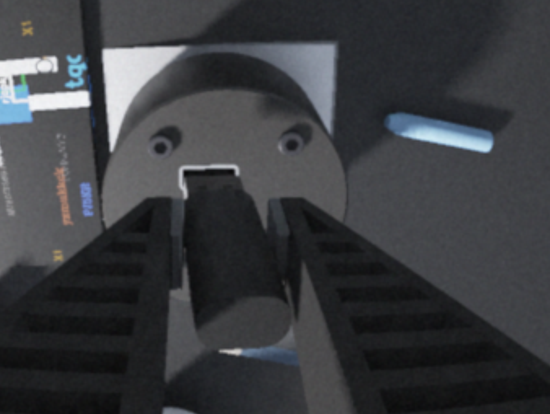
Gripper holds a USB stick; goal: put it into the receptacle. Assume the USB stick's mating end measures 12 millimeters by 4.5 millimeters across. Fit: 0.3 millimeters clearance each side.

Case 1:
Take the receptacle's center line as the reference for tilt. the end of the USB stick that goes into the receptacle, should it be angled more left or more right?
right
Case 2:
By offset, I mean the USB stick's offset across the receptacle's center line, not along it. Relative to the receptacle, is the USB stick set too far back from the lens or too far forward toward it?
Too far forward toward the lens, 4 mm.
